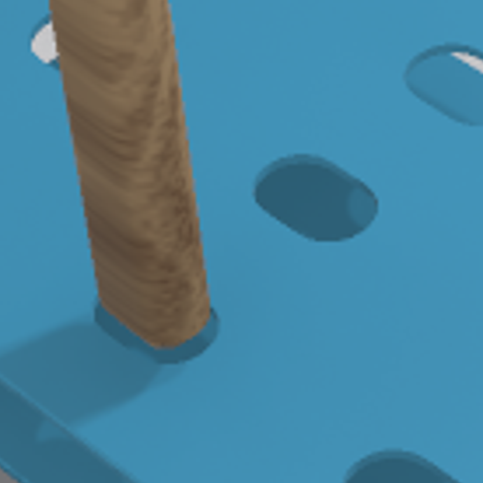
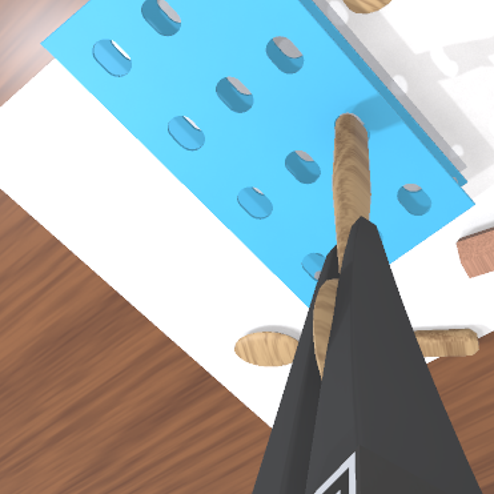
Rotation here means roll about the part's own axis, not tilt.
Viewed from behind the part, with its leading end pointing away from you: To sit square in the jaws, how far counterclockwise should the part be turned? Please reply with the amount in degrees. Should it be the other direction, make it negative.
14
